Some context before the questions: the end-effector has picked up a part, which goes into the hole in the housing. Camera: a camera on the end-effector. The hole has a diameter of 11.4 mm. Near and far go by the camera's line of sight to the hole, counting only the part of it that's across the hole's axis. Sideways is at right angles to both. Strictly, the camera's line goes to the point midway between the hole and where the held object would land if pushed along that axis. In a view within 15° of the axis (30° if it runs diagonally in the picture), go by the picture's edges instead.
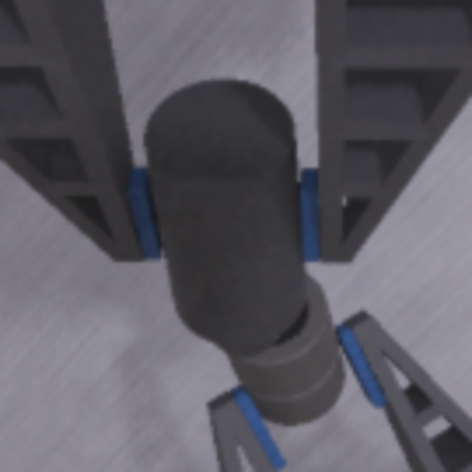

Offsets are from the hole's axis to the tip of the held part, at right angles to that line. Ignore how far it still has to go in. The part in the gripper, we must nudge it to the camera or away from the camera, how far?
Away from the camera, 1 mm.
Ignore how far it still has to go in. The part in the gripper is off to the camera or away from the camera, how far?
To the camera, 1 mm.
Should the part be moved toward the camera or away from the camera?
away from the camera
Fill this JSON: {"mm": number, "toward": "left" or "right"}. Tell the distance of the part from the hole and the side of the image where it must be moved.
{"mm": 4, "toward": "right"}
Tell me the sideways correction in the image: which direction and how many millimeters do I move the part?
Right, 4 mm
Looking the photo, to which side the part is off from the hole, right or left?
Left
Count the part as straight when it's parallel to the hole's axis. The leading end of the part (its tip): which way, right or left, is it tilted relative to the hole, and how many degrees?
Left, 8°
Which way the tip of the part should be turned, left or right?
It should be turned to the right.
